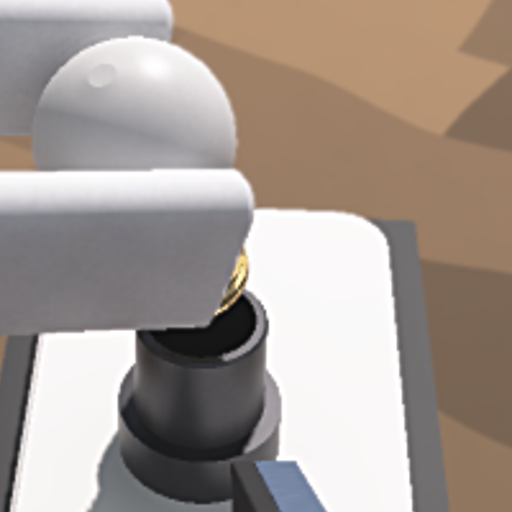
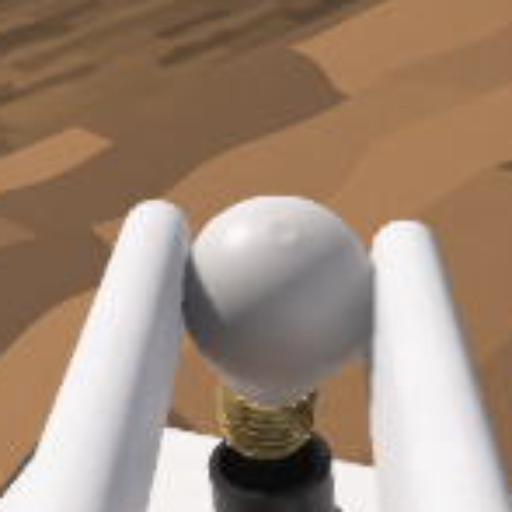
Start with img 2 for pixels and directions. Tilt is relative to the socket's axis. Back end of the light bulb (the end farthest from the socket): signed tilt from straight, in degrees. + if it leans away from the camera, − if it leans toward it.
-20.8°

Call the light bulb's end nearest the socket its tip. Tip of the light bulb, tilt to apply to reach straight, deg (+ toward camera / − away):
20.8°

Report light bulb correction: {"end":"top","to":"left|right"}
{"end":"top","to":"left"}

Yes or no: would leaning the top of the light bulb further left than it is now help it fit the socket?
yes
